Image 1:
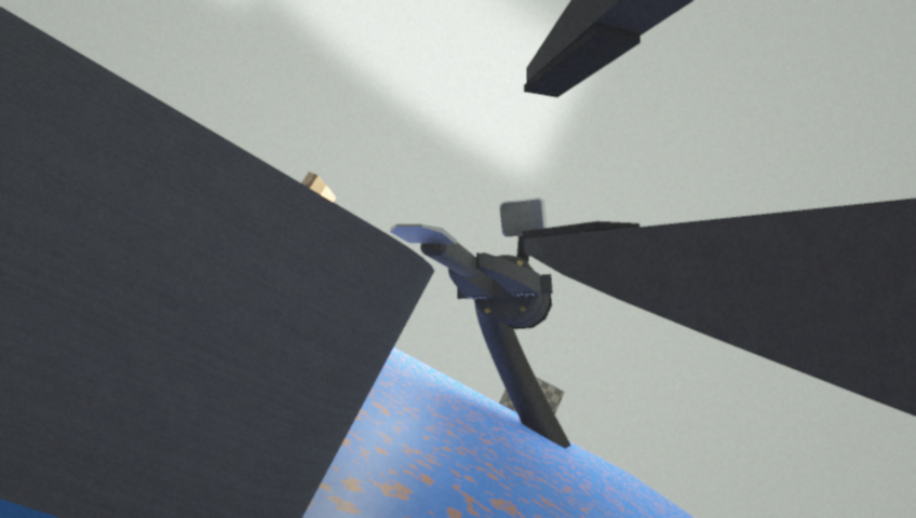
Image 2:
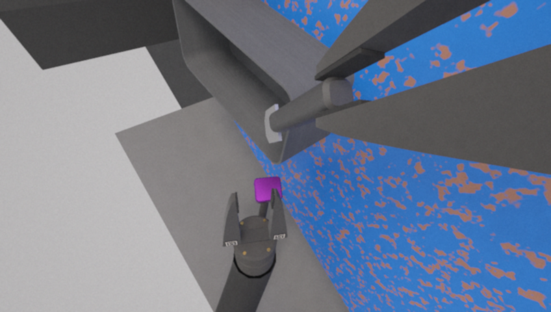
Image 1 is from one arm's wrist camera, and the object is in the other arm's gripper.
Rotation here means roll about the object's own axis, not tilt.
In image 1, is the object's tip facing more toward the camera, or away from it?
toward

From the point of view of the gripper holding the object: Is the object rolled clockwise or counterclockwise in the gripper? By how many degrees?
7 deg counterclockwise

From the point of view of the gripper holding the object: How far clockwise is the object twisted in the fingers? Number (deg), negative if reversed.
-7

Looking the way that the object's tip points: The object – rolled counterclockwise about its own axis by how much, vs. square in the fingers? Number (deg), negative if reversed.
7
